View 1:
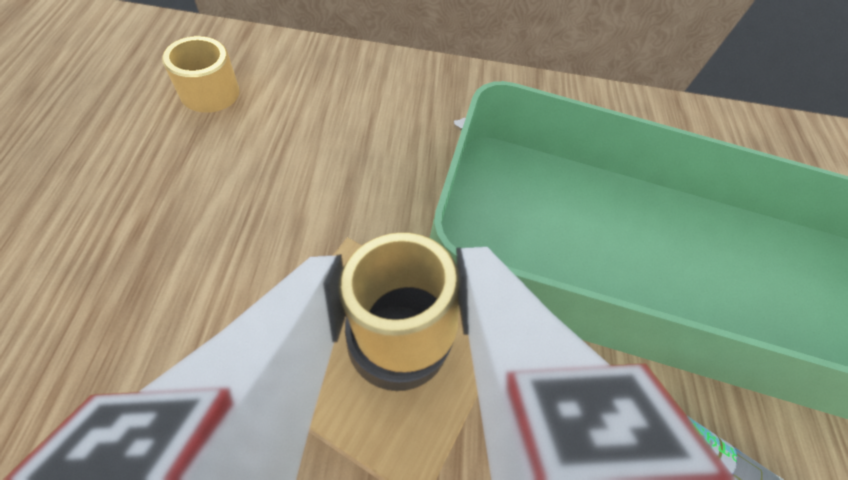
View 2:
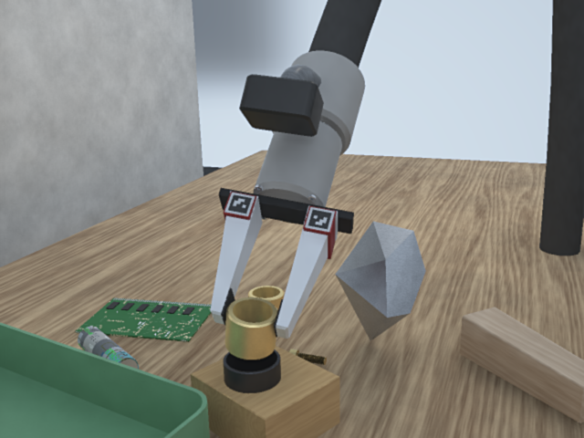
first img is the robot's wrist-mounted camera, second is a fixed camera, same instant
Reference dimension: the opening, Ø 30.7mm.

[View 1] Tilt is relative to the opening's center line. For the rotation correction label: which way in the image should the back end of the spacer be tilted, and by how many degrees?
Right, 10°

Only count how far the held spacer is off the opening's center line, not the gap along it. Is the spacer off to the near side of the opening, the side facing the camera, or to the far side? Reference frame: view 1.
near

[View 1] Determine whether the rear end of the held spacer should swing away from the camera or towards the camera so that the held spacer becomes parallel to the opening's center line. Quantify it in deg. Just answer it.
Towards, 6°

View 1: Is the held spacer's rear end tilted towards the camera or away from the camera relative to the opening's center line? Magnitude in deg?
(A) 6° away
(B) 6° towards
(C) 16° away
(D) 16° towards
A

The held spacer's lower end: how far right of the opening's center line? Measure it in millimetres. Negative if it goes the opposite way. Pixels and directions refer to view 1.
+1.4

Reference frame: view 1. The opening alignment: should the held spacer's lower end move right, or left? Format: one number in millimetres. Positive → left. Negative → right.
+1.4

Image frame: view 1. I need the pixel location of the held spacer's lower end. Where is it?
(406, 321)

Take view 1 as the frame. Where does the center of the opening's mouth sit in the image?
(400, 325)

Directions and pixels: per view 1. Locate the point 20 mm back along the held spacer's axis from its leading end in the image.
(399, 284)

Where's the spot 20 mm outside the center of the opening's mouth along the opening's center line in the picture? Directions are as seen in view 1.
(405, 300)

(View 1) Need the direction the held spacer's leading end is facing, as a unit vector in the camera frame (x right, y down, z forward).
[0.04, 0.61, 0.79]

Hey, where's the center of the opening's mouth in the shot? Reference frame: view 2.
(251, 358)

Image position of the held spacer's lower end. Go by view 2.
(250, 343)

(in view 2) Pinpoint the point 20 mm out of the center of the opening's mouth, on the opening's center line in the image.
(250, 327)

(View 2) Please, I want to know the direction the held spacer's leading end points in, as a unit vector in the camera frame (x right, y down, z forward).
[-0.09, 0.89, 0.44]

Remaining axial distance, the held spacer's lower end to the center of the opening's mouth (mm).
8.7 mm

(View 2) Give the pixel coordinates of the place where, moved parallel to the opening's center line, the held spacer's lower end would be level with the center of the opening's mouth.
(251, 356)

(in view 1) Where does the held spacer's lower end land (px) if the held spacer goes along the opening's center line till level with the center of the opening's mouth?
(404, 331)
